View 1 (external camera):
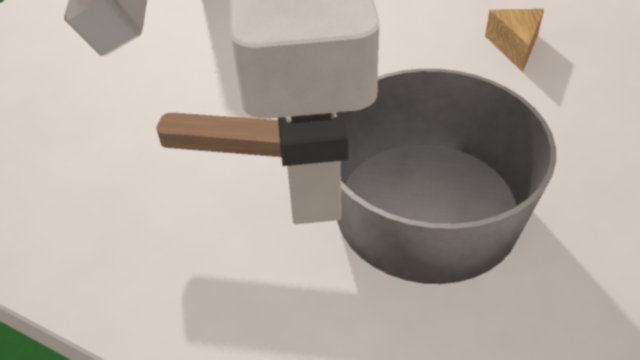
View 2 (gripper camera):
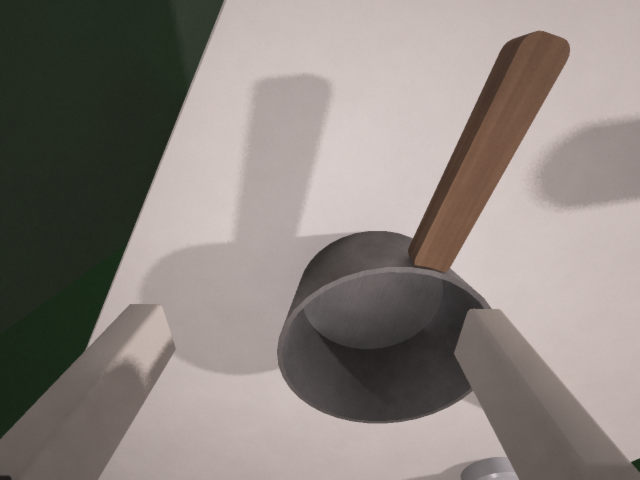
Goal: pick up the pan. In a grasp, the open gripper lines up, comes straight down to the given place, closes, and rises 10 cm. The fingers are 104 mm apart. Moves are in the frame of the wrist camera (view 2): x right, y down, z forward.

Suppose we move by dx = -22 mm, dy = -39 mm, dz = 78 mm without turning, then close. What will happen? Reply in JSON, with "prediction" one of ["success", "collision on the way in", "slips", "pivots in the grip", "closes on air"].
{"prediction": "collision on the way in"}

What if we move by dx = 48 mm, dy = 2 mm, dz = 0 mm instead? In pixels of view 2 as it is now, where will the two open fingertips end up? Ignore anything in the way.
[304, 332] and [593, 337]

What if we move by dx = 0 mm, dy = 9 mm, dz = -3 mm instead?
[167, 353] and [462, 358]

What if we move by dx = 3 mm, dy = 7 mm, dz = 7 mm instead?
[189, 338] and [458, 343]
